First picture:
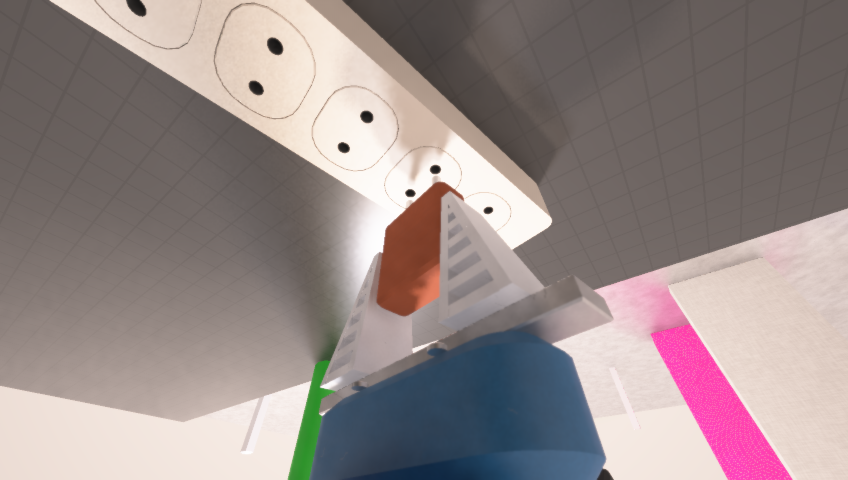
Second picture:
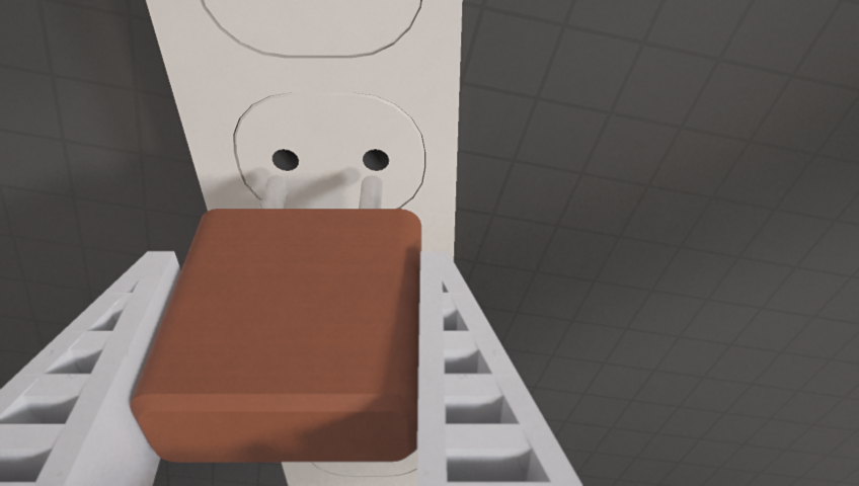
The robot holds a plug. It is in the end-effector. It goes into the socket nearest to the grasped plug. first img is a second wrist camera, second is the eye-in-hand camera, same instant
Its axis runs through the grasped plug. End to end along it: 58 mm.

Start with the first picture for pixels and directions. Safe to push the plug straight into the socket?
Yes. It's lined up and straight, so slide it straight in.

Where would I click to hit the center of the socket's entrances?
(422, 181)

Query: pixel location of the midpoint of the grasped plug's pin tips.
(422, 191)

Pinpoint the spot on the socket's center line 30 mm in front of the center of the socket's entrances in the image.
(422, 223)

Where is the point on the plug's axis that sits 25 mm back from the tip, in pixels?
(422, 227)

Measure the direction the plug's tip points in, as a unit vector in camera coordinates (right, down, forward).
[0.00, -0.72, 0.69]

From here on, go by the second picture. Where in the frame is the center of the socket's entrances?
(330, 160)

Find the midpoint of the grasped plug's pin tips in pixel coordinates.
(325, 182)

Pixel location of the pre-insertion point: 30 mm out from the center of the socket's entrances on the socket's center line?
(312, 259)

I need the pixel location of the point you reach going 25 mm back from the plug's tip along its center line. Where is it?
(309, 270)

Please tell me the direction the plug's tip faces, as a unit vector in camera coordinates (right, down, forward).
[0.00, -0.68, 0.73]

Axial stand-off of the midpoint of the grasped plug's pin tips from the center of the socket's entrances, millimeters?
8 mm

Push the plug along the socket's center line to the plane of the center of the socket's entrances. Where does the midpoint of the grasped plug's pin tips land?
(329, 160)

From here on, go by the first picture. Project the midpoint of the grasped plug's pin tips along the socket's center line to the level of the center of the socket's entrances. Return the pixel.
(422, 181)
